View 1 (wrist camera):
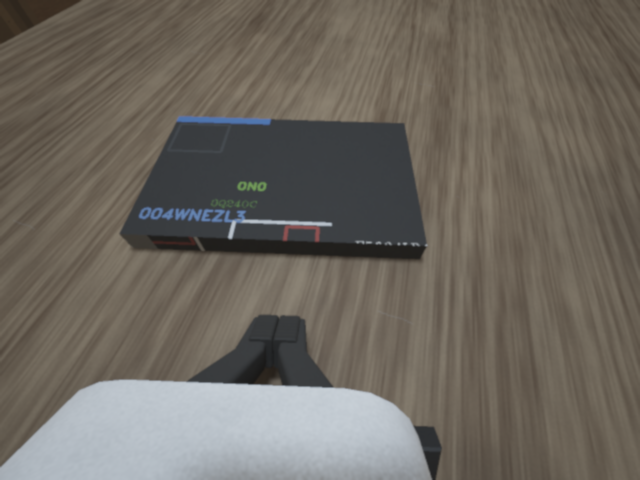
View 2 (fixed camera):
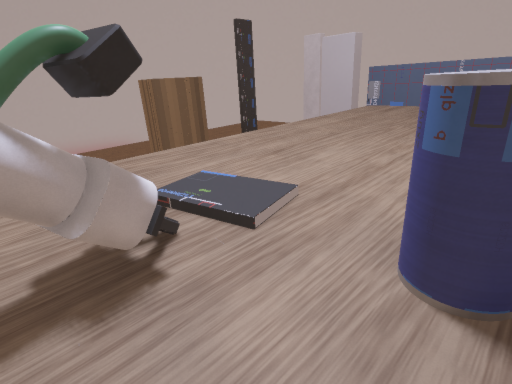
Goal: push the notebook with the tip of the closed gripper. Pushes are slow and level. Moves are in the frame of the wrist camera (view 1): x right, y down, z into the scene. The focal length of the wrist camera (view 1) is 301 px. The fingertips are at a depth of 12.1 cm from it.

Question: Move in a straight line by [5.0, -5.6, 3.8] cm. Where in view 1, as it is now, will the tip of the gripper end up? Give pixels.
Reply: [384, 201]

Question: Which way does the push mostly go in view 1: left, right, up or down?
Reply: up

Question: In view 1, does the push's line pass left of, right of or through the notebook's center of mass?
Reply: Right of it

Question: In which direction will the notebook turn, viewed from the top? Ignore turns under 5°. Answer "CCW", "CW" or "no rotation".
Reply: CCW
